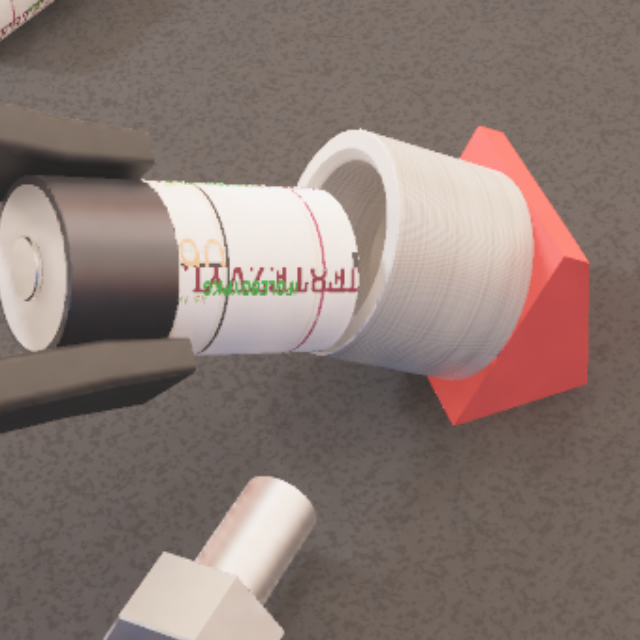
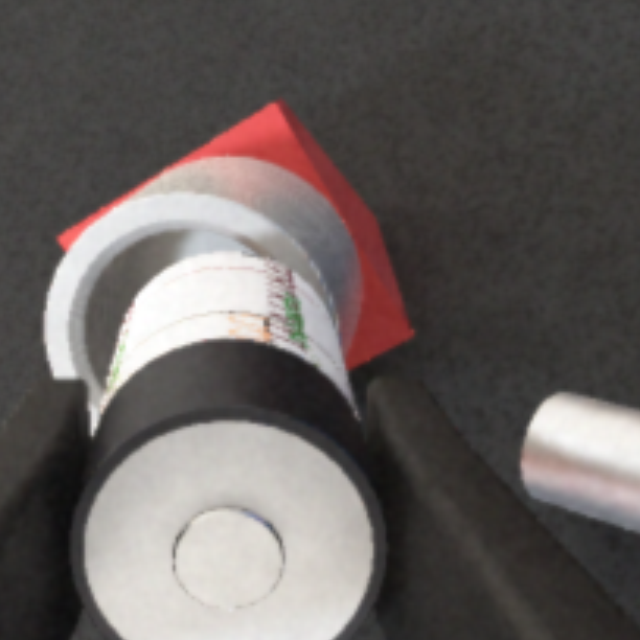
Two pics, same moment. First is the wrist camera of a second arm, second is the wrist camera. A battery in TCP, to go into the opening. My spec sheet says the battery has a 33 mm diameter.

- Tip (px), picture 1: (314, 270)
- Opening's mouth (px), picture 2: (189, 344)
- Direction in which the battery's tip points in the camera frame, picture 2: [0.00, -0.34, 0.94]
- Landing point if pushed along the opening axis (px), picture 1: (334, 275)

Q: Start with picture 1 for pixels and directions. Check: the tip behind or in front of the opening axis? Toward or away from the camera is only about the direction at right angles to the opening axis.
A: In front

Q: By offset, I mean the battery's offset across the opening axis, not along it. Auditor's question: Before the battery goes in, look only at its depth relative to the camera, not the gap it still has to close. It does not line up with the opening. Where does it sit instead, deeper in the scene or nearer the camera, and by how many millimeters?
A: Nearer the camera, 3.1 mm
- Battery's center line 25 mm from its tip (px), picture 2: (228, 421)

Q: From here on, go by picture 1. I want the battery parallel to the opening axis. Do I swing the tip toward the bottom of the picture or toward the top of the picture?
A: Down

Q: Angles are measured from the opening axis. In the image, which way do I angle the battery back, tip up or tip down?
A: Tip down
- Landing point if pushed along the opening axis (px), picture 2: (234, 348)

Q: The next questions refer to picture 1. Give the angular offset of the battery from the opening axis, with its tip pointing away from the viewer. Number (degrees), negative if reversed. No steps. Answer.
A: +4.7

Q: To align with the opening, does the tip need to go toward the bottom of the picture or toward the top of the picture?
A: Up

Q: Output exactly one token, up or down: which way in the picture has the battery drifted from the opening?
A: down
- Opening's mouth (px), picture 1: (334, 242)
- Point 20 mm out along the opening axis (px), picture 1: (249, 221)
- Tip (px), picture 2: (228, 358)
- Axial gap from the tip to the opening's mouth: 0.0050 m
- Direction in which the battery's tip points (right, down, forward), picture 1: [0.76, -0.12, 0.64]

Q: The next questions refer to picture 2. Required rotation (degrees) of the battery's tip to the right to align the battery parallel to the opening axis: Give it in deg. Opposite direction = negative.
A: +11.5

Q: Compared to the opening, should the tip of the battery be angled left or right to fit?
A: Right.
